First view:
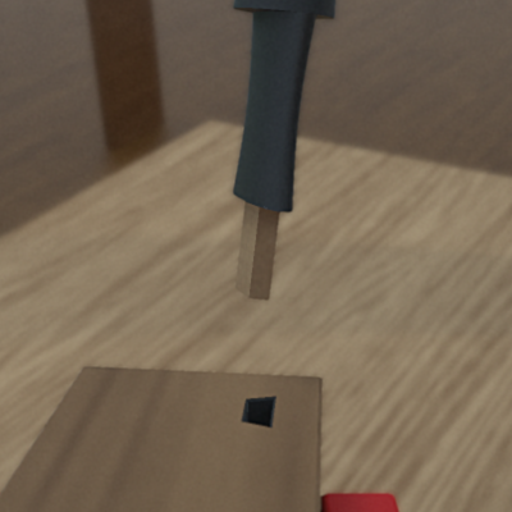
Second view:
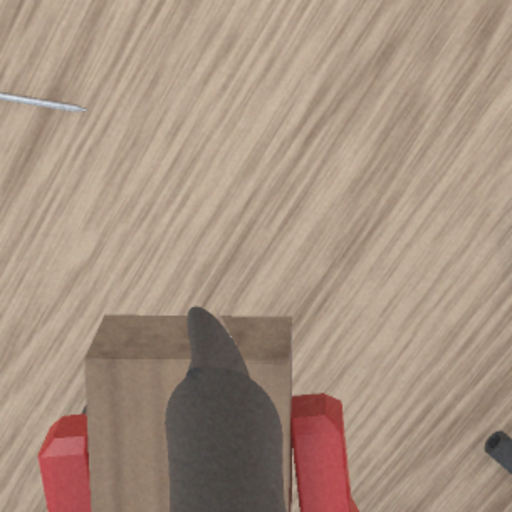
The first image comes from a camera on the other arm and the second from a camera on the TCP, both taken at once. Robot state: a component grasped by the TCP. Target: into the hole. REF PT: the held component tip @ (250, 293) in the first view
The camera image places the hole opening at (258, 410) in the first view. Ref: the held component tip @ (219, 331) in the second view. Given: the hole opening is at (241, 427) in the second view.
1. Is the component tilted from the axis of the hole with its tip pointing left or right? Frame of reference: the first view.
Left

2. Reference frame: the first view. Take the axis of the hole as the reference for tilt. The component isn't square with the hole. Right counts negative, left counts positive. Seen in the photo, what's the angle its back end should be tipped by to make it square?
6.0°

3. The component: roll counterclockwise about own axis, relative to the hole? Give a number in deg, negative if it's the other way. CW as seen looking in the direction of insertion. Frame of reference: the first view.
+26.0

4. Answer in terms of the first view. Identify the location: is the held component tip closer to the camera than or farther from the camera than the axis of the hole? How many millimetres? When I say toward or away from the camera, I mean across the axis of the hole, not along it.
Farther, 16.9 mm

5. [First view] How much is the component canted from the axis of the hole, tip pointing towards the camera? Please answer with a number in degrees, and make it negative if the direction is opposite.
+4.6
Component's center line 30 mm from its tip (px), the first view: (280, 35)
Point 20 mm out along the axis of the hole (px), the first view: (260, 219)
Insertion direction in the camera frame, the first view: [0.00, 0.97, 0.23]
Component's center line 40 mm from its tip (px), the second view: (225, 461)
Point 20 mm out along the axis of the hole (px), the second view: (231, 505)
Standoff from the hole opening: 6.7 mm
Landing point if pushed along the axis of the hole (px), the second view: (223, 311)
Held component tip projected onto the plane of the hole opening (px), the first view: (250, 347)
